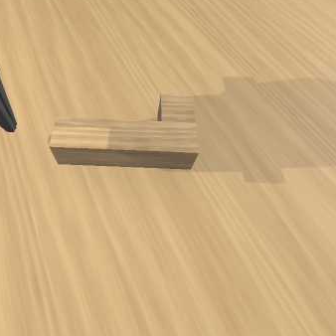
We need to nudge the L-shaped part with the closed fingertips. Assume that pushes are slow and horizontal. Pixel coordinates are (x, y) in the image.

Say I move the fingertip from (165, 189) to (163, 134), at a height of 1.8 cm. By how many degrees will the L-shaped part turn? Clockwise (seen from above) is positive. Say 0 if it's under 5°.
-22
